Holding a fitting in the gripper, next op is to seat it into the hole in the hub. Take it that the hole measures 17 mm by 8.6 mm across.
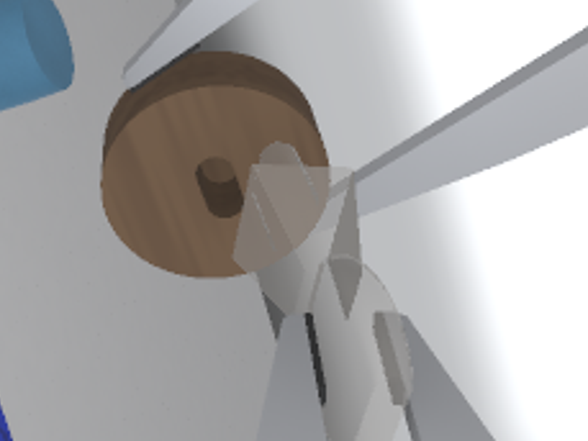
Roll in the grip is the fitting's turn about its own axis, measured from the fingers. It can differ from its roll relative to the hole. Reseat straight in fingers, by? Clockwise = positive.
-10.1°

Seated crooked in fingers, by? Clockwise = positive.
+10.1°

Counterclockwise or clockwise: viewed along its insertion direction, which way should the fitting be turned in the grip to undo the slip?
It should be turned counterclockwise in the grip.

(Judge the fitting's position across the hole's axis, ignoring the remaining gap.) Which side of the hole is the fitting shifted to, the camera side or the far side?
The camera side, 5.1 mm.

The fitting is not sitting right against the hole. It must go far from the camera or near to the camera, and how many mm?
Far from the camera, by 5.1 mm.

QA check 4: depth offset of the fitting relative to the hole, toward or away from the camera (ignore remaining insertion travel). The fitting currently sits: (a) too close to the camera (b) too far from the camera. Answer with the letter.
a

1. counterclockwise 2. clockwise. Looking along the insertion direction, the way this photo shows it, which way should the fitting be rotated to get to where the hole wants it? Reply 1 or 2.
1

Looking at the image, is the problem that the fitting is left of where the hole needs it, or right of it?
It's right of it.

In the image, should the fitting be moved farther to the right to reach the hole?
No

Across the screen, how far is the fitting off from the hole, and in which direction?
12.1 mm to the right

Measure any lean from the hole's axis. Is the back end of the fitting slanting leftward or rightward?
It slants rightward.

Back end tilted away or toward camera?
away

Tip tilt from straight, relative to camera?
2.4° toward the camera.

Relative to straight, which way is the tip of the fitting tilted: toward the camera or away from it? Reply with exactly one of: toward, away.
toward
